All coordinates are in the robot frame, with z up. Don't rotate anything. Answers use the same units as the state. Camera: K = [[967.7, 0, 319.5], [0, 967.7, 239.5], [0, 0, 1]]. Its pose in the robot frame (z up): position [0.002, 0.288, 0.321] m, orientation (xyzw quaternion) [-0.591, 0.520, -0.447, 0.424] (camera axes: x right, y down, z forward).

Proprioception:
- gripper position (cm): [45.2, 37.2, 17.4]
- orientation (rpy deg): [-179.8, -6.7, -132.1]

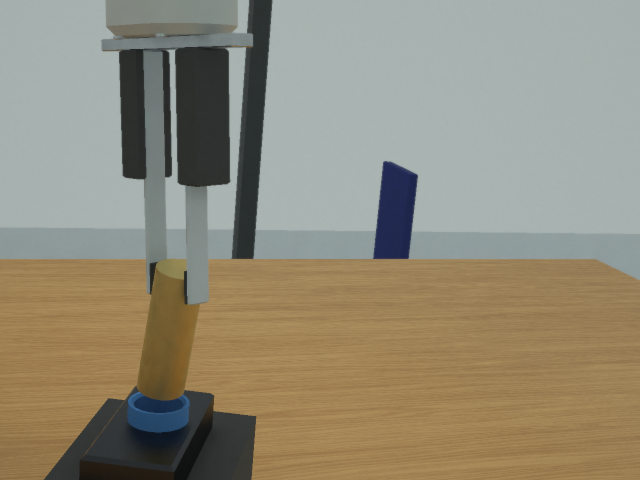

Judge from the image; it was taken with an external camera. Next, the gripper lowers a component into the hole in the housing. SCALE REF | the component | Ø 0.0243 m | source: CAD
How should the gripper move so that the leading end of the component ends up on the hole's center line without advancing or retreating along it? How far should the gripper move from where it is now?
[-0.1, 0.0, 0.0]
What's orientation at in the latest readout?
[-179.8, -6.7, -132.1]
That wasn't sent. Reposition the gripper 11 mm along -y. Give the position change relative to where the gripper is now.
[0.0, -1.1, 0.0]
